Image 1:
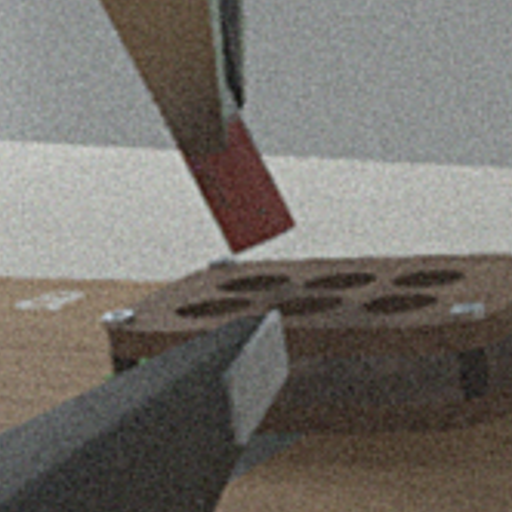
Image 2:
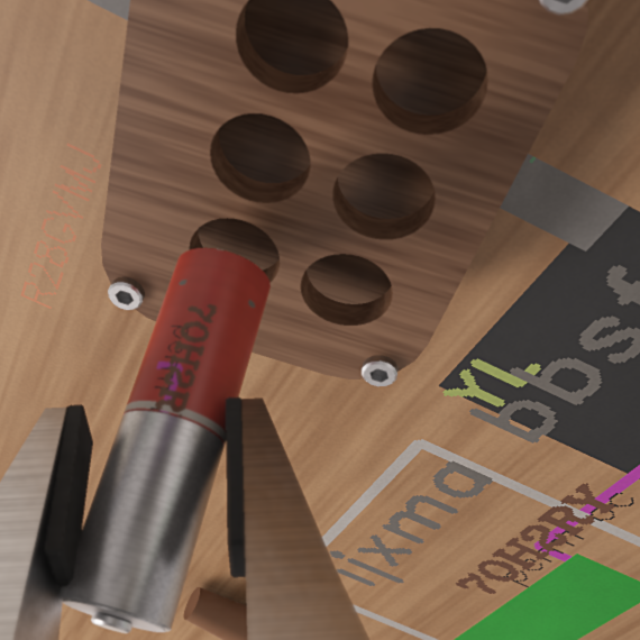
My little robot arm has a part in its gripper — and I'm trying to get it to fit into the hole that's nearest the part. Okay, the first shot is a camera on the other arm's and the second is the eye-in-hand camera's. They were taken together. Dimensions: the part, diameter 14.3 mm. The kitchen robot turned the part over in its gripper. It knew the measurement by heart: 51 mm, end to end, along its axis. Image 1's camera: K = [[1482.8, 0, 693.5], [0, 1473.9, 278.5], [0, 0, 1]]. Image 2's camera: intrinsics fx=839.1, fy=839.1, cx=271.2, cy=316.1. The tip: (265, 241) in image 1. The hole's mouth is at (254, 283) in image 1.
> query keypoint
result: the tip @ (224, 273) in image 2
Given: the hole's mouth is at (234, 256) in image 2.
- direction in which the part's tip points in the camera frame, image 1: [0.40, 0.89, 0.19]
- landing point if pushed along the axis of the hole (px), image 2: (237, 239)
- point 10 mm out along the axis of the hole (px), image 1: (247, 236)
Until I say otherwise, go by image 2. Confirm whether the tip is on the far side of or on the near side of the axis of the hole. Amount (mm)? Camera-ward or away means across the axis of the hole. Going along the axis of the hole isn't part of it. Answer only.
near side, 3.5 mm
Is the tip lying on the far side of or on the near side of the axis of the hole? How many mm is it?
near side, 3.5 mm
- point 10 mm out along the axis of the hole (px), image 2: (219, 296)
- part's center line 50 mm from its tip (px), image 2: (113, 617)
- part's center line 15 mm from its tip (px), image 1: (231, 175)
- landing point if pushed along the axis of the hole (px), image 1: (271, 282)
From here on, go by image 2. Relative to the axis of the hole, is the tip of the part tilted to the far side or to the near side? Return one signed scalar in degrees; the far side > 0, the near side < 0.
-20.5
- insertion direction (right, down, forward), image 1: [0.06, 0.97, 0.25]
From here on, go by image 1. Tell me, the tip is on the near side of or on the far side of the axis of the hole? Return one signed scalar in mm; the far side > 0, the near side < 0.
-1.3
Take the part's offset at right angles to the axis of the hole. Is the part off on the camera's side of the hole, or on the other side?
the camera's side
